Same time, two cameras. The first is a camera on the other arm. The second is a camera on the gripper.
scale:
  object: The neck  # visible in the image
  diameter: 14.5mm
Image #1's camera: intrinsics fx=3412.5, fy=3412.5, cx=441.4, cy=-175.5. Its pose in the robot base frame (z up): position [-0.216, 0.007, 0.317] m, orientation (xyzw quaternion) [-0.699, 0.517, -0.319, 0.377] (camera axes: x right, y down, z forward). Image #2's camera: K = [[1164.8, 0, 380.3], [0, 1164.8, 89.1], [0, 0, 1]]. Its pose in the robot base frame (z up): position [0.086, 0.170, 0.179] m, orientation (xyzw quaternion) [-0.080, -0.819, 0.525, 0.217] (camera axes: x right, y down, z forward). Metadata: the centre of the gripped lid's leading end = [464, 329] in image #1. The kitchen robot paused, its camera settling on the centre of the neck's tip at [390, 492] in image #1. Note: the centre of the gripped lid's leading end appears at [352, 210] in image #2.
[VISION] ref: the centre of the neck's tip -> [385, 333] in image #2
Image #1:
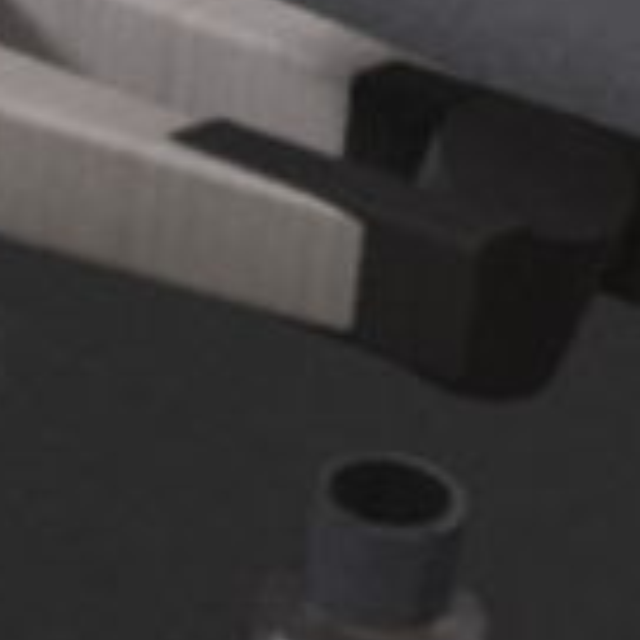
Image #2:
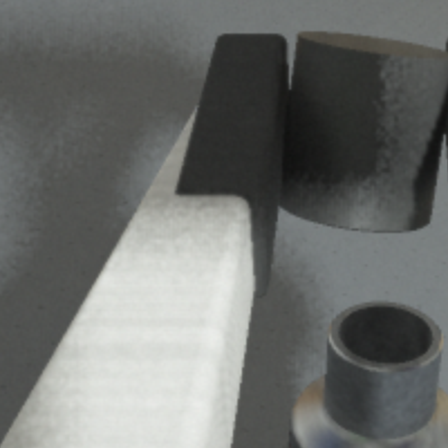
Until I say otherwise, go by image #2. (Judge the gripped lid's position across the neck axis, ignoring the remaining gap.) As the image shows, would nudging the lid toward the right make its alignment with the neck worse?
No

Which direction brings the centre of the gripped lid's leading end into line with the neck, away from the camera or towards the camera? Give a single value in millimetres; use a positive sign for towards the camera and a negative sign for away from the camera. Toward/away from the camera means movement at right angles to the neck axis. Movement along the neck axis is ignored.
2.0

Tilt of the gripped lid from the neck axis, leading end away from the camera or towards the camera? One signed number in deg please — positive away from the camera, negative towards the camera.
-16.9

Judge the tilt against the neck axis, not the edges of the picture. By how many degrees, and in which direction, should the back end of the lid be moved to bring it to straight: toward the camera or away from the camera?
16.9°, toward the camera

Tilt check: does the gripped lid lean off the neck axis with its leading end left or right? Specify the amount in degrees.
Left, 3.4°

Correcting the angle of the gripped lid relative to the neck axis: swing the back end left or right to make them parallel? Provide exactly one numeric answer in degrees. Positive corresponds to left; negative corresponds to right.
3.4

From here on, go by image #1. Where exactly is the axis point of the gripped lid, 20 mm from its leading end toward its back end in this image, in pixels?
[536, 170]

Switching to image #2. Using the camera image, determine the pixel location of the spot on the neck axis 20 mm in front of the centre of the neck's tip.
[399, 195]

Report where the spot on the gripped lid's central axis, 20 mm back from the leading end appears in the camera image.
[376, 47]

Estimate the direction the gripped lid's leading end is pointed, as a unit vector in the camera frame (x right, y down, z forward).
[-0.14, 0.98, 0.14]

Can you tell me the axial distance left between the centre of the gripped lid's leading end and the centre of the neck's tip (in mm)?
16.2 mm

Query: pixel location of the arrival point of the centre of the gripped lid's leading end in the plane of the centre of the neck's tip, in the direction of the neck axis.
[344, 320]

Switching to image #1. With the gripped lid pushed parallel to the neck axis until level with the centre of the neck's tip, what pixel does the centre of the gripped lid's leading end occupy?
[441, 481]
